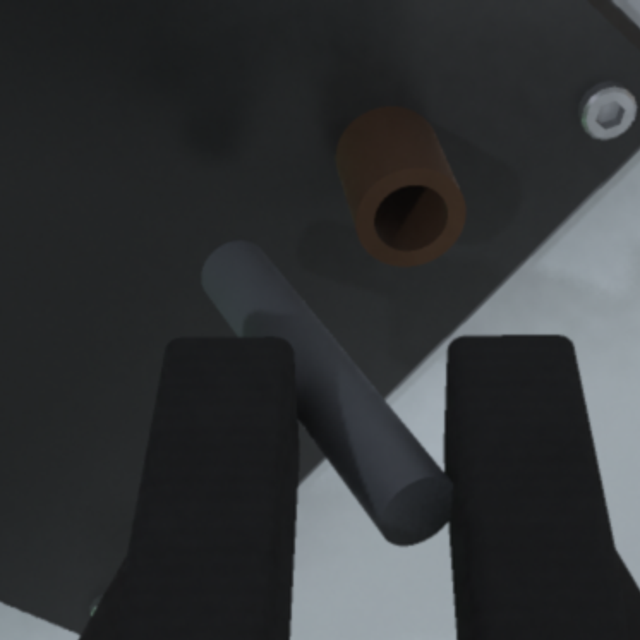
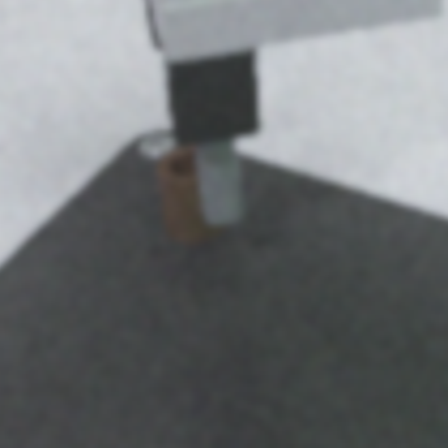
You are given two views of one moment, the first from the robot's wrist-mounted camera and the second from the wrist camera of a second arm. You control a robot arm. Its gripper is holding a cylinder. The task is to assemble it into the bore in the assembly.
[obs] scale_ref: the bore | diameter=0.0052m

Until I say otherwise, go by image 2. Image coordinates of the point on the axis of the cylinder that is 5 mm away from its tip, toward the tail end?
[219, 176]
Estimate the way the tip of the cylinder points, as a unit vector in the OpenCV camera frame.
[0.09, 0.96, 0.27]
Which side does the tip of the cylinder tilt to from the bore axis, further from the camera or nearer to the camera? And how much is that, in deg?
16° nearer
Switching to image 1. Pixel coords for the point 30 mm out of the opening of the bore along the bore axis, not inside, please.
[521, 510]
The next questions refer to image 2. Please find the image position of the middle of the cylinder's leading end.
[225, 216]
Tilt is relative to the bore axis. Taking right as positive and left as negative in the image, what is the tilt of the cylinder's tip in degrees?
2°
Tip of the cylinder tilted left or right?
Right
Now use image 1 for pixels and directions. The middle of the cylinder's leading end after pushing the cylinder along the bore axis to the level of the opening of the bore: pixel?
[233, 265]
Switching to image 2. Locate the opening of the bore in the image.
[189, 164]
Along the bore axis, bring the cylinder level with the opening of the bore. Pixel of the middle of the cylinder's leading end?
[225, 221]
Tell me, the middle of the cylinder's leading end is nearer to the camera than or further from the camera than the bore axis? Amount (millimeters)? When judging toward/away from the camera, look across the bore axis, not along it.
12.1 mm nearer
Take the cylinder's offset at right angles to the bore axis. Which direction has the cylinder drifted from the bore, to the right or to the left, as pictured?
It has drifted to the right.
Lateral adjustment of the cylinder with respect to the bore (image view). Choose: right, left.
Left
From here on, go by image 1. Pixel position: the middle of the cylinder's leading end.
[234, 272]
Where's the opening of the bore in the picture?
[411, 218]
